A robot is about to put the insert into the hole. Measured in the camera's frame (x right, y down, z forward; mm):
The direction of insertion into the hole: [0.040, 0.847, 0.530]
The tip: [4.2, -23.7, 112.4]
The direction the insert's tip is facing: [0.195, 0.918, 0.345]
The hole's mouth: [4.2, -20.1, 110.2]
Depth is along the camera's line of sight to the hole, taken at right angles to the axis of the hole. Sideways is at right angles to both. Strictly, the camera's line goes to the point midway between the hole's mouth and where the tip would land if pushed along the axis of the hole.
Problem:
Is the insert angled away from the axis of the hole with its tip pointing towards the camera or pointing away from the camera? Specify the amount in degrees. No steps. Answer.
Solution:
Towards, 11°
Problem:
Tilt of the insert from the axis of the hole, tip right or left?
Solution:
Right
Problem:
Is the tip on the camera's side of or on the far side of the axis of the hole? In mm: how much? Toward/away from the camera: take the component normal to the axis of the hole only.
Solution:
Far side, 3.8 mm
